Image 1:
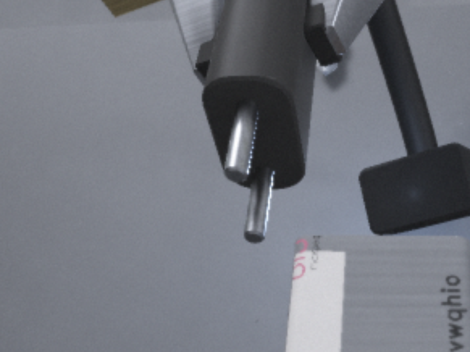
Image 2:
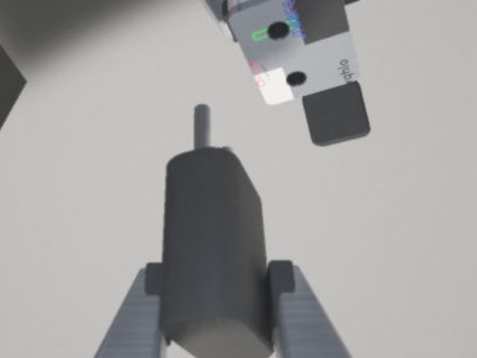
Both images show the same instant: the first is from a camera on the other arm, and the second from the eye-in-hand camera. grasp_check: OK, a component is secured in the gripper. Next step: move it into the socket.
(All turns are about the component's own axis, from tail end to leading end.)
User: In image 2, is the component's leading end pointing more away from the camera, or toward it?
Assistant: Away

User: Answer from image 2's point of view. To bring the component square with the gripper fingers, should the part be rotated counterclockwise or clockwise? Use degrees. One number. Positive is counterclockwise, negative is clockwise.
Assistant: -19

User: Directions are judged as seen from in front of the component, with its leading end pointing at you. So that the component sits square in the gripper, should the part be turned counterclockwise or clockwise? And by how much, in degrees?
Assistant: 19° counterclockwise
